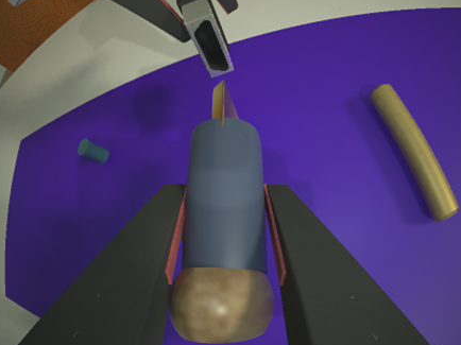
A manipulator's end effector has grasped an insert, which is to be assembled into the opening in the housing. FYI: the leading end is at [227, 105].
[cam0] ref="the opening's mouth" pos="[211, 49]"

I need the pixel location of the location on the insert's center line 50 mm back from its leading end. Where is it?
[225, 251]
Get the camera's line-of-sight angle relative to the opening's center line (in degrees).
36°
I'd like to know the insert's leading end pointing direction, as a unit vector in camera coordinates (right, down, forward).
[0.00, -0.88, 0.48]
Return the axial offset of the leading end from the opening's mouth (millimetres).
27.9 mm
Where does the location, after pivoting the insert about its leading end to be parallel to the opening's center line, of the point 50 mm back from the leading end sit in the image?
[264, 247]
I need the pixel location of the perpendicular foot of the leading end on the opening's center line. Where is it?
[224, 95]
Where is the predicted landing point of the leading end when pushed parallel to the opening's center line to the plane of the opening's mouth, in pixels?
[214, 58]
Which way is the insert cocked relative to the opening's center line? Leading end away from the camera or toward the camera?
Away
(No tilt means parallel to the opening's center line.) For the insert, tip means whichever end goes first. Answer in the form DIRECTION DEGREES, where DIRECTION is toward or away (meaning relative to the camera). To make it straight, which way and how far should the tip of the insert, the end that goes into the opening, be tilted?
toward 2
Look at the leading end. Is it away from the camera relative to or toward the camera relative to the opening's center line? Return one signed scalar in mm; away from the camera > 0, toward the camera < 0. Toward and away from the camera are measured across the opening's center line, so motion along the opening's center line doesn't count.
+5.2
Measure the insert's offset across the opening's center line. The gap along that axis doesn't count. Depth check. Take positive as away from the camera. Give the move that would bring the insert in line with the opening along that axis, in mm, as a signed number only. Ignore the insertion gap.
-5.2
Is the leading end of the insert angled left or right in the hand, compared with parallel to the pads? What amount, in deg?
0°
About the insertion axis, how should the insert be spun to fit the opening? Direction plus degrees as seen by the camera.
CCW 2°
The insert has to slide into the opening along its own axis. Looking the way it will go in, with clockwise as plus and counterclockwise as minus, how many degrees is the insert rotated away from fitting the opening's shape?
+2°
